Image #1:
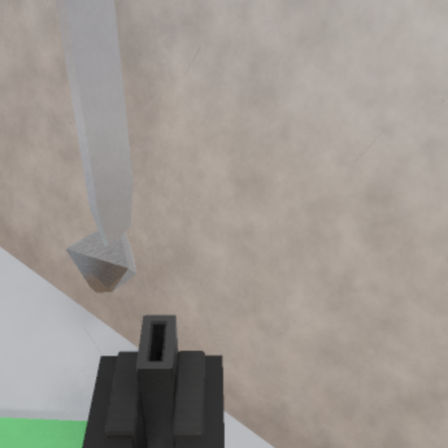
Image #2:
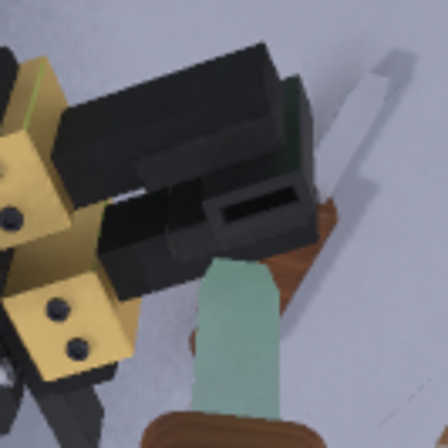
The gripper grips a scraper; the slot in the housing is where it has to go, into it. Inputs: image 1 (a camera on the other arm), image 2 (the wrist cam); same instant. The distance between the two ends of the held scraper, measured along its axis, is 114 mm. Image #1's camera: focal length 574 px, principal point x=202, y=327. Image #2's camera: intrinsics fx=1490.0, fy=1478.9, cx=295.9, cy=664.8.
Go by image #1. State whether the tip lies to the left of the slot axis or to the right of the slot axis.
Left

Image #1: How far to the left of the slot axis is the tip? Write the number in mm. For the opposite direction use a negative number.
+5

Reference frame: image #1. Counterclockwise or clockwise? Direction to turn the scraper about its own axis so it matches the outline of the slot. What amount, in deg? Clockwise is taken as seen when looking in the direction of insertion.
26° counterclockwise
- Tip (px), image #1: x=117, y=236
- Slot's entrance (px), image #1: x=157, y=340
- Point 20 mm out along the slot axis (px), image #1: x=149, y=259
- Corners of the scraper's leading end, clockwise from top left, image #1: x=104, y=245, x=126, y=225, x=130, y=226, x=108, y=246
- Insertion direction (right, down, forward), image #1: [0.02, 0.76, 0.65]
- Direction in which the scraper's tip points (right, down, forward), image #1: [0.02, 0.76, 0.66]
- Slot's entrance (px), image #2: x=259, y=206
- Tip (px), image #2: x=240, y=263
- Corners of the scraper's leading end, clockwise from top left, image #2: x=214, y=257, x=266, y=264, x=265, y=269, x=214, y=263
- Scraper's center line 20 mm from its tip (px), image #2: x=237, y=341
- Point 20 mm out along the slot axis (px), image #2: x=258, y=272
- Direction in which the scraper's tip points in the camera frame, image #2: [-0.01, -0.70, 0.71]
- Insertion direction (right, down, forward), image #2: [-0.01, -0.70, 0.71]
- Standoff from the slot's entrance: 26 mm
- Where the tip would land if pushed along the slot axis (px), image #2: x=242, y=177
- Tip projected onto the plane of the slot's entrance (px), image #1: x=131, y=342
